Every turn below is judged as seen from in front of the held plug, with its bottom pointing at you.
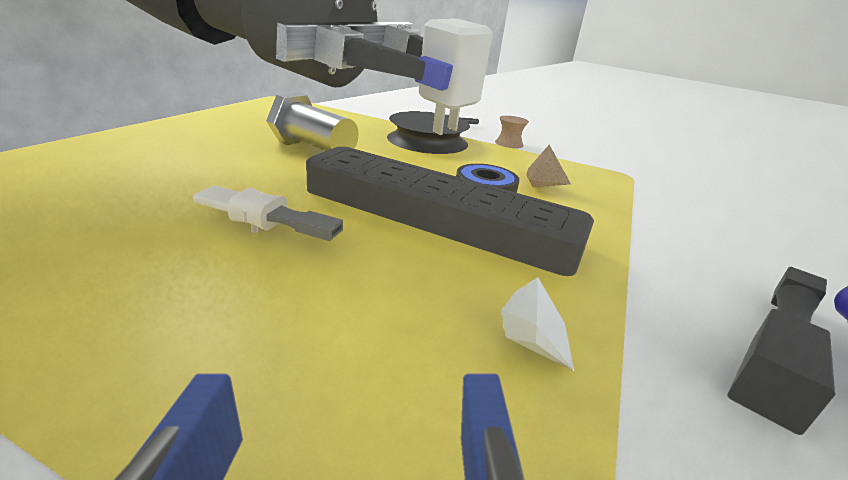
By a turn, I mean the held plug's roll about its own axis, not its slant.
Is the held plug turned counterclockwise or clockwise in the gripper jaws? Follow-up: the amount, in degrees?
counterclockwise, 18 degrees
